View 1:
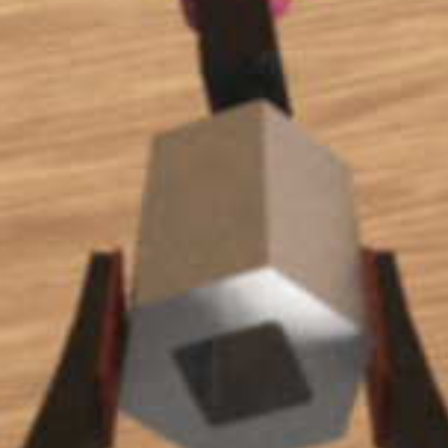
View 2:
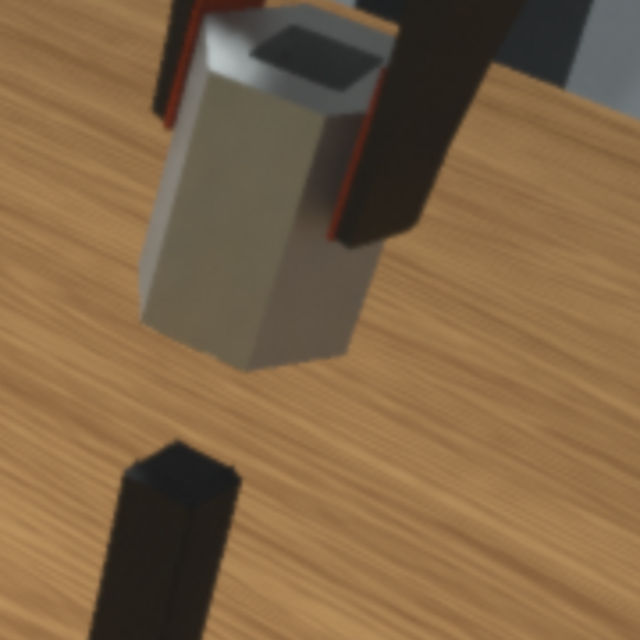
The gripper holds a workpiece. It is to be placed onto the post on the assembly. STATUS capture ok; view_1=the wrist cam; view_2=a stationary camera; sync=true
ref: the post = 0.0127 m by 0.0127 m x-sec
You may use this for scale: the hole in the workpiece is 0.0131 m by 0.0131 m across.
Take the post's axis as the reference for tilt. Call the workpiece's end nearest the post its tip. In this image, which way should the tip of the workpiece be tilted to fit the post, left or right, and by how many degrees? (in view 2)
Right, 3.1 degrees

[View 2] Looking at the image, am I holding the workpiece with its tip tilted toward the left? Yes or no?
Yes

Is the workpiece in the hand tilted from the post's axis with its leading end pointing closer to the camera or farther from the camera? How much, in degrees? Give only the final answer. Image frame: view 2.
Farther, 2.0°

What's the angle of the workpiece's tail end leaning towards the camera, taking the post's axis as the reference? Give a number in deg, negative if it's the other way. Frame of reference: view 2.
2.0

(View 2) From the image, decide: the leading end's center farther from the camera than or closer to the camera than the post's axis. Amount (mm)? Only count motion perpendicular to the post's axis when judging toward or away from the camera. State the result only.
Closer, 1.3 mm

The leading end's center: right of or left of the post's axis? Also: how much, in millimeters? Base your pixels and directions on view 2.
Right, 2.3 mm

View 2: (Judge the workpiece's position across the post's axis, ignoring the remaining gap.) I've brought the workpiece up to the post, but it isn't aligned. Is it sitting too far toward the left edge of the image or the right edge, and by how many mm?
The right edge, 2.3 mm

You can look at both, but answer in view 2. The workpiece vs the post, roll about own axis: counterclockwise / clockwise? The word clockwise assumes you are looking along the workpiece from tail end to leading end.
Counterclockwise

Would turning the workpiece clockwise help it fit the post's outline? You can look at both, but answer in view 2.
Yes.
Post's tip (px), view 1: [247, 99]
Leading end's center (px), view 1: [242, 195]
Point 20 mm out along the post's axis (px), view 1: [257, 168]
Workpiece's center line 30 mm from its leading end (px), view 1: [242, 339]
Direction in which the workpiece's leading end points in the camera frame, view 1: [0.00, -0.56, 0.83]
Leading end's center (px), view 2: [239, 310]
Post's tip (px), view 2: [185, 463]
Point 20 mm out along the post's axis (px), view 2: [214, 340]
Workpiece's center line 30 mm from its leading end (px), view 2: [302, 104]
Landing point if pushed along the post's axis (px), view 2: [200, 471]
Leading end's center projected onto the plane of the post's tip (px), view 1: [231, 103]
